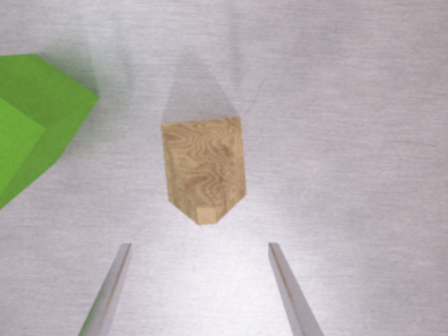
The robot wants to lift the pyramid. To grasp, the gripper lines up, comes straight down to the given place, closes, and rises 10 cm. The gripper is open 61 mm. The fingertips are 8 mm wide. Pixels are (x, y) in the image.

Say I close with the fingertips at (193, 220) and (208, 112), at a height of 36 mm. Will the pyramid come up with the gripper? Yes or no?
Yes
